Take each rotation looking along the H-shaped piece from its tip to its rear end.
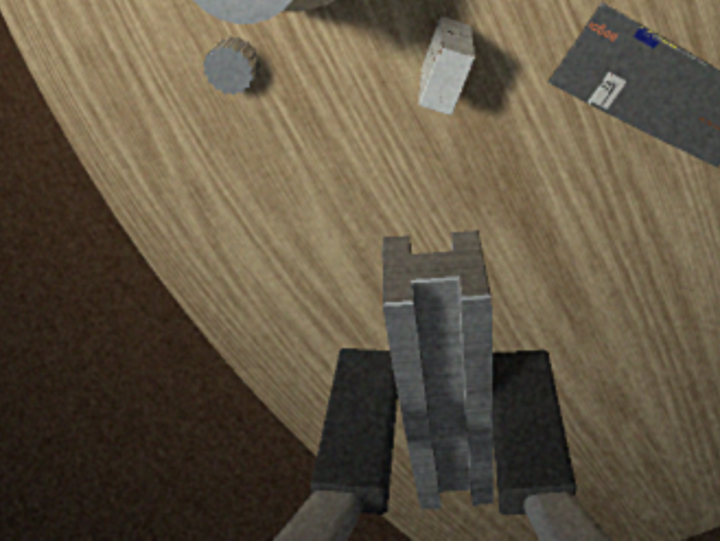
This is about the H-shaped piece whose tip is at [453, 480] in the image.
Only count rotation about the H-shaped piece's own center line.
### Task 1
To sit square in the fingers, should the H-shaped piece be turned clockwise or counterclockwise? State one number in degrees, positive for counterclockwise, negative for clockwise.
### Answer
5
